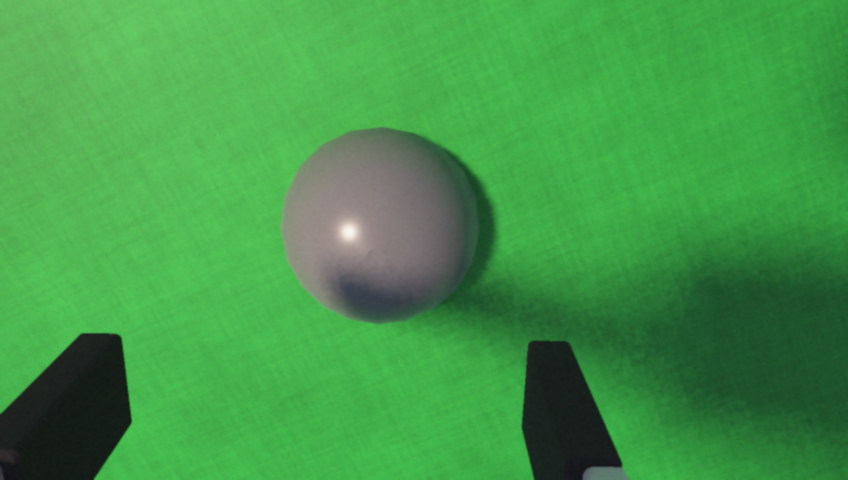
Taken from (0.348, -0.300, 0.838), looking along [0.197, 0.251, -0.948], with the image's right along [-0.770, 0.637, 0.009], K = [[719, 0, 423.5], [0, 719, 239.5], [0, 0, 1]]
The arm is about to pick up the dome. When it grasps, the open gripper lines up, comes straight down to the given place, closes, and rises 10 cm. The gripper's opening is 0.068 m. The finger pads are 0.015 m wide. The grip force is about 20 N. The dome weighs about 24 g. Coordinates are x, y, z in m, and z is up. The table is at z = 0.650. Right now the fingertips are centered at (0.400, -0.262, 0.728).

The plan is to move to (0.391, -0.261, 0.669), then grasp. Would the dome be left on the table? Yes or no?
Yes
